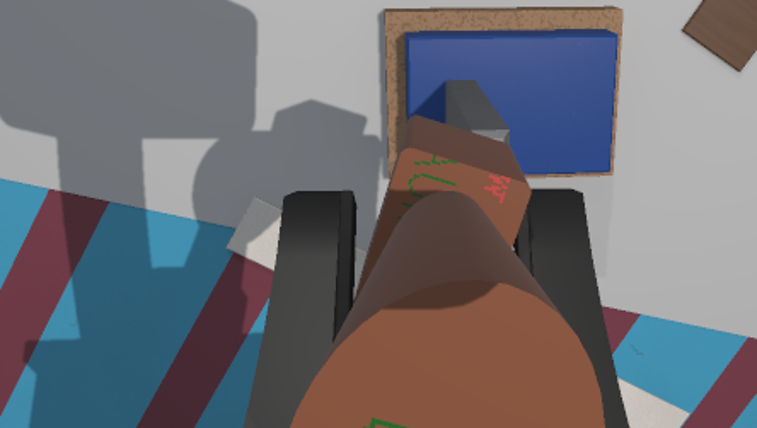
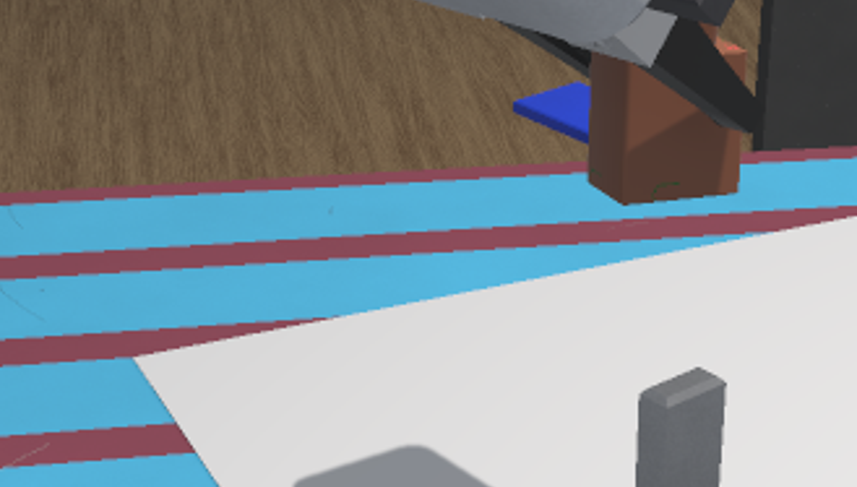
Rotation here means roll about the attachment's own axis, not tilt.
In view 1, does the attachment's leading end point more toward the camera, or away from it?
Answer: away
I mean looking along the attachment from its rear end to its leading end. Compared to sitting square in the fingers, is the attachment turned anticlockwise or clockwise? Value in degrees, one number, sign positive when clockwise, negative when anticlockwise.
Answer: +18
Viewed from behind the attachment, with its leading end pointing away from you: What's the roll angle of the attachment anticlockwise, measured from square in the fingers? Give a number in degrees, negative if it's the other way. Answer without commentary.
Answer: -18
